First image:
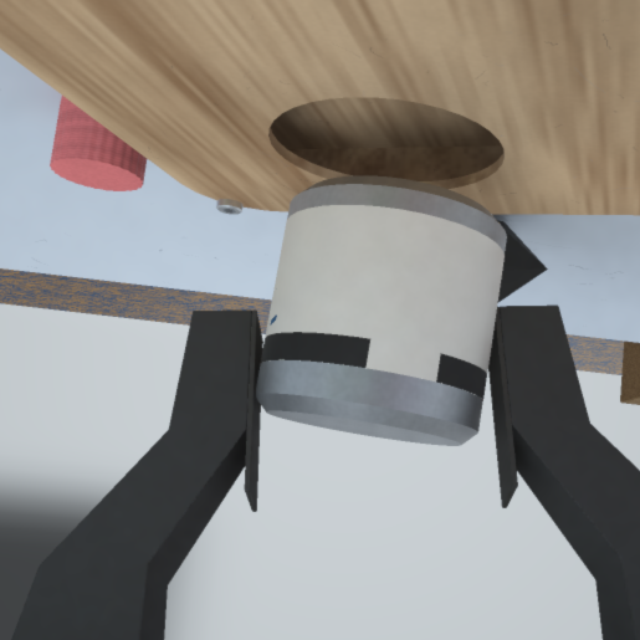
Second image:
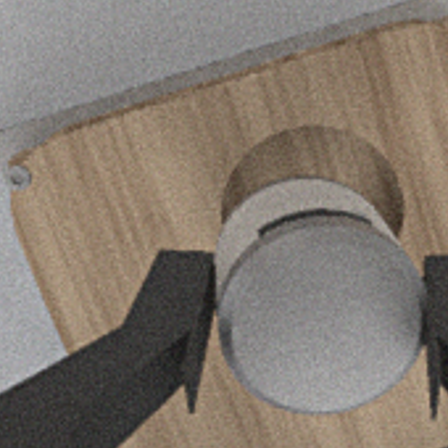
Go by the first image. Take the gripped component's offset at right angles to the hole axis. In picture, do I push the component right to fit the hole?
No
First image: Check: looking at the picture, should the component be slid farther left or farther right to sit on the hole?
Farther left
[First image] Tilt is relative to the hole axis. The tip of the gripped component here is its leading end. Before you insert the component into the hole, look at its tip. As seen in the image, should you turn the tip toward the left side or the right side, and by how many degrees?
The left side, 3 degrees
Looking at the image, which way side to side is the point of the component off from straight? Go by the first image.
Right
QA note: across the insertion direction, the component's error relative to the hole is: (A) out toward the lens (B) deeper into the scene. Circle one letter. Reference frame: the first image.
A
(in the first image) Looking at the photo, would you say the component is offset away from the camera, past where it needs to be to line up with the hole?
No
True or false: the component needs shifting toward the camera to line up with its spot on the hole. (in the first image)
False
